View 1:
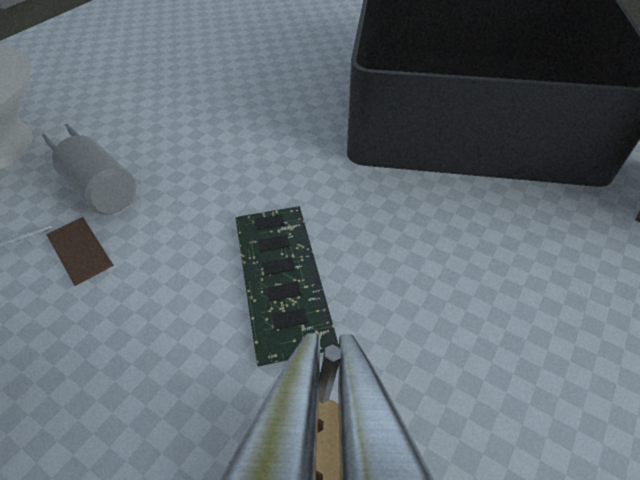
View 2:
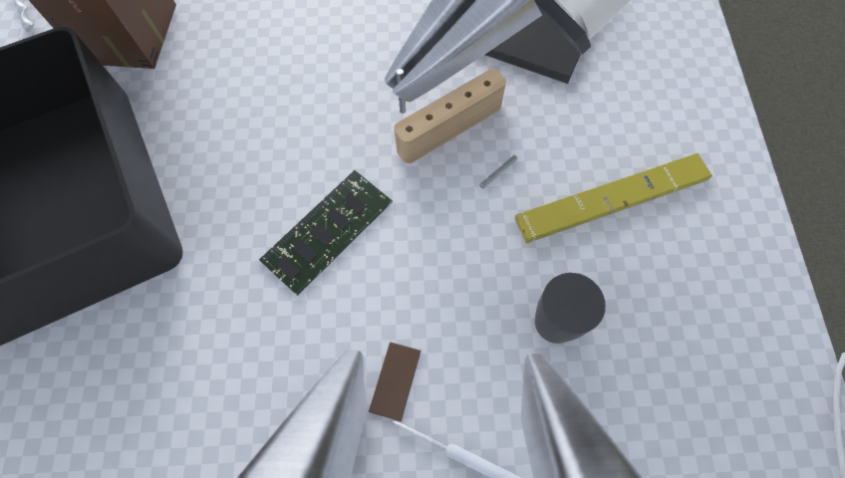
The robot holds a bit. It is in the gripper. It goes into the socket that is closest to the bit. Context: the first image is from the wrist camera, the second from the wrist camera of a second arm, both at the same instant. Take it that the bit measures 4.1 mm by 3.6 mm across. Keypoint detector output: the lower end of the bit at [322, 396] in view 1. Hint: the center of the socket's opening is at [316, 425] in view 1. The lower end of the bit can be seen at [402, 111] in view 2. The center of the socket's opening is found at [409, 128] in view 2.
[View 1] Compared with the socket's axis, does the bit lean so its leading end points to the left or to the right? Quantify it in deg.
5° left
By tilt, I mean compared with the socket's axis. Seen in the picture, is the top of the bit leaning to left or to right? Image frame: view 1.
right
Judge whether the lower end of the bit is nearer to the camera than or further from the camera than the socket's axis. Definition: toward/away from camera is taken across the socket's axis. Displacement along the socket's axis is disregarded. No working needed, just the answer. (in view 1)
further
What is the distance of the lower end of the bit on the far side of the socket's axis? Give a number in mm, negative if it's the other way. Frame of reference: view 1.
2.2
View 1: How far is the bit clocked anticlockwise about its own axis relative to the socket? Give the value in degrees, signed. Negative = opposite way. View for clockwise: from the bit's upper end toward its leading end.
-1
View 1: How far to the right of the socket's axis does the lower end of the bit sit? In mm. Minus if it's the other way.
2.0
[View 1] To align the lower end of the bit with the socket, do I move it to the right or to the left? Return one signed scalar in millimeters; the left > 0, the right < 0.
2.0
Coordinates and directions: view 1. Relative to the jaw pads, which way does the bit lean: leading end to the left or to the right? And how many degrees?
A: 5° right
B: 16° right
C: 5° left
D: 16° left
C
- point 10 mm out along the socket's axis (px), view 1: [316, 414]
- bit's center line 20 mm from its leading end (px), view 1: [328, 370]
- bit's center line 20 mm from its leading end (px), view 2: [401, 86]
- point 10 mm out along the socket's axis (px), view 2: [408, 119]
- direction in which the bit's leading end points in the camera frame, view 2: [0.00, 0.47, 0.88]
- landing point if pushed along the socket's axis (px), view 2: [404, 128]
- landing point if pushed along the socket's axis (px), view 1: [322, 417]
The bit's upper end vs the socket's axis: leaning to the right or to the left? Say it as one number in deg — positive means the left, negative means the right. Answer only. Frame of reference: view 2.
-1
